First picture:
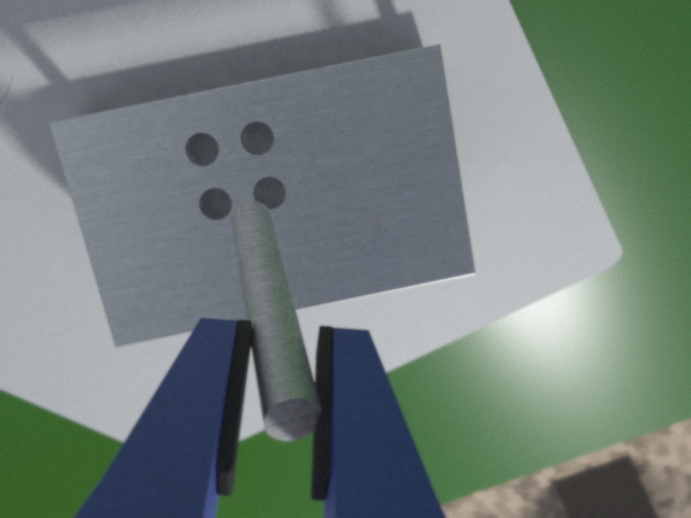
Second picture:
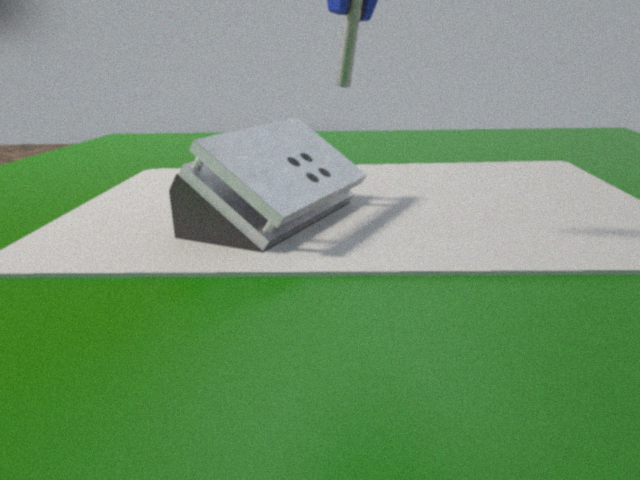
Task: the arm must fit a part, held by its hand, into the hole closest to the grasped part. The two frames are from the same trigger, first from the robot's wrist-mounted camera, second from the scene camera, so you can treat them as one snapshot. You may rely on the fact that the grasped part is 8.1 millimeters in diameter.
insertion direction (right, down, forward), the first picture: [-0.06, -0.23, 0.97]
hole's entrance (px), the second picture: (293, 161)
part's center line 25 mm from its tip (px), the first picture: (266, 292)
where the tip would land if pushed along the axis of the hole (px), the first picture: (266, 184)
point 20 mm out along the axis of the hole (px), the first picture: (265, 203)
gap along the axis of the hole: 56 mm

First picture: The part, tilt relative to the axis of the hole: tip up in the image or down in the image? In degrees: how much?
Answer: up, 21°

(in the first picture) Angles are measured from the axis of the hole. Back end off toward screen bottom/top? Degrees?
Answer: Toward screen bottom, 21°

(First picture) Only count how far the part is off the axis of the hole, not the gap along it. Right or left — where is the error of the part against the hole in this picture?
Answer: Left
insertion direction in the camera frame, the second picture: [-0.48, 0.70, 0.53]
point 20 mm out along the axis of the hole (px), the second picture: (309, 135)

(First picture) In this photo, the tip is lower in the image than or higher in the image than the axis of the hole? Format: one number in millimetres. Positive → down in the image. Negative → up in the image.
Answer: -2
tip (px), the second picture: (343, 85)
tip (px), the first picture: (250, 218)

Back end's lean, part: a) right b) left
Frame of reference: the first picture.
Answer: a

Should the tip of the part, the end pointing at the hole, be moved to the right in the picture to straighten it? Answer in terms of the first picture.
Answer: Yes
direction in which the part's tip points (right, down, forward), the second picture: [-0.11, 0.86, 0.49]
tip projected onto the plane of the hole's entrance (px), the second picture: (297, 164)
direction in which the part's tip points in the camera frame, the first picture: [-0.22, -0.55, 0.80]
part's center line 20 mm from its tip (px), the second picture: (348, 48)
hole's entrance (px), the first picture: (269, 193)

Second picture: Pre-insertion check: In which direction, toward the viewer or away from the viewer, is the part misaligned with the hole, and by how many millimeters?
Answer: Toward the viewer, 1 mm
